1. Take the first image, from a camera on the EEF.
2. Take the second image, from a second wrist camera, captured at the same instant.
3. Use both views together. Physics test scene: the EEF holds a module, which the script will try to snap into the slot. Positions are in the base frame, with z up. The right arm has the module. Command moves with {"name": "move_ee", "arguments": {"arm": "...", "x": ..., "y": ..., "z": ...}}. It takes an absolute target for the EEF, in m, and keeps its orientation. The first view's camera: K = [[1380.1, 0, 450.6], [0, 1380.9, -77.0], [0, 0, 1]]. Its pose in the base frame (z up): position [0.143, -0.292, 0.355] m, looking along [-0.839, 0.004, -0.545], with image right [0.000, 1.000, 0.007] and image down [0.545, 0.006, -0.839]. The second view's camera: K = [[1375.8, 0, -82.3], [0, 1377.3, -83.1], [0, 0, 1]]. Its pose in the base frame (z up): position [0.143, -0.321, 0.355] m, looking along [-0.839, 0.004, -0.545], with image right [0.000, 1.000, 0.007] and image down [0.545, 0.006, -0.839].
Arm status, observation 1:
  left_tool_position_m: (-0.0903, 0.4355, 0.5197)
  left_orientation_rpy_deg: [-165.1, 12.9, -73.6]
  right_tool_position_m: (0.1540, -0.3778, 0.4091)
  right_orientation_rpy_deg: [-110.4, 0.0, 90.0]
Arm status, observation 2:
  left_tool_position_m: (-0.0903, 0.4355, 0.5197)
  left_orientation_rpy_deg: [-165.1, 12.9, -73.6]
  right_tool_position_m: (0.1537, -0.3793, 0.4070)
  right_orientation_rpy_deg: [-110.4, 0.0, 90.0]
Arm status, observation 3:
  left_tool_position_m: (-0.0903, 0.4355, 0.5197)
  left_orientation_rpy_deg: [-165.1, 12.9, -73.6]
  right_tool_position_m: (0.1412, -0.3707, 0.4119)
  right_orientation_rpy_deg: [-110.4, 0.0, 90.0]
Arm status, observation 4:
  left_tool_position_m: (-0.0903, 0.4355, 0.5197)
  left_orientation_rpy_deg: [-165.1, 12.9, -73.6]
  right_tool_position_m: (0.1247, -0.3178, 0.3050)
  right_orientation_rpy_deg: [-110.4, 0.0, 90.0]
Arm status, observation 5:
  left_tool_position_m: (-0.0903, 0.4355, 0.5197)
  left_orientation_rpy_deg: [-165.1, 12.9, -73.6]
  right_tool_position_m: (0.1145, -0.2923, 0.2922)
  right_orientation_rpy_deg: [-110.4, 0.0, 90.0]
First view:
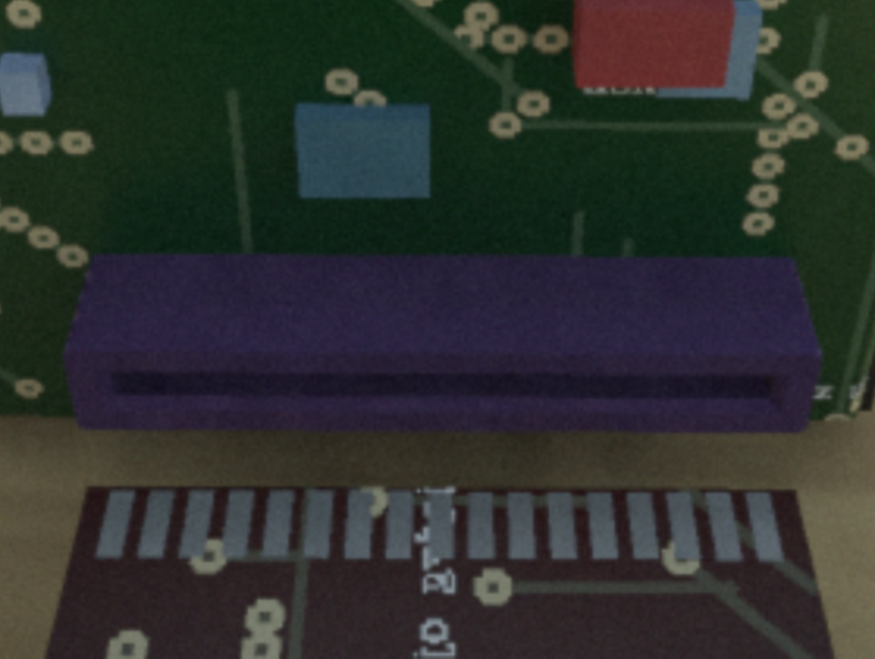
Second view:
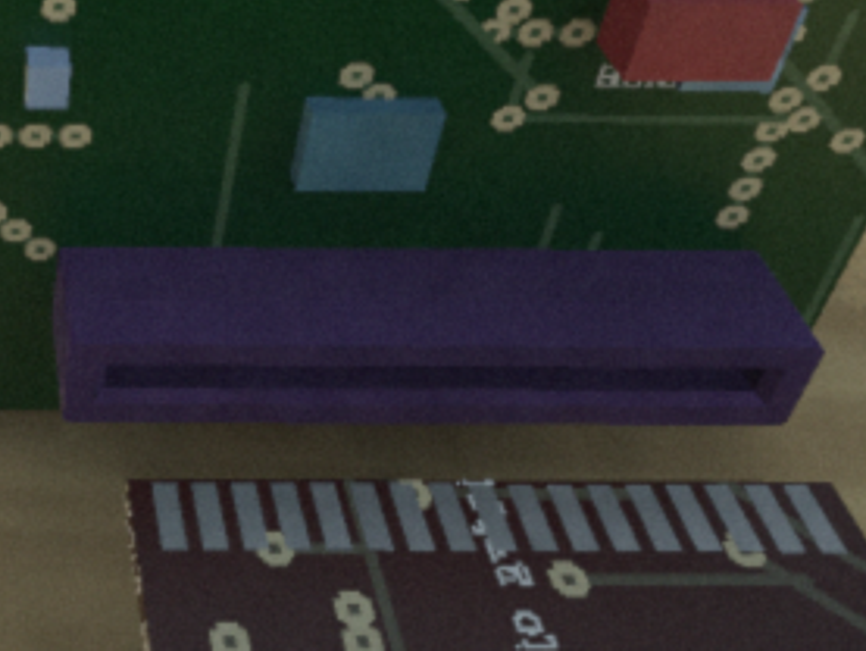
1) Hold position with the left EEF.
{"name": "move_ee", "arguments": {"arm": "left", "x": -0.0903, "y": 0.4355, "z": 0.5197}}
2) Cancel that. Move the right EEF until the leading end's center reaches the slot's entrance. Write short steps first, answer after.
Now at (0.1145, -0.2923, 0.2922)
Move by (-0.0062, 0.0000, 0.0000)
x: 0.1145 - 0.0062 = 0.1083
y: -0.2923 + 0.0000 = -0.2923
z: 0.2922 + 0.0000 = 0.2922
Answer: {"name": "move_ee", "arguments": {"arm": "right", "x": 0.1083, "y": -0.2923, "z": 0.2922}}
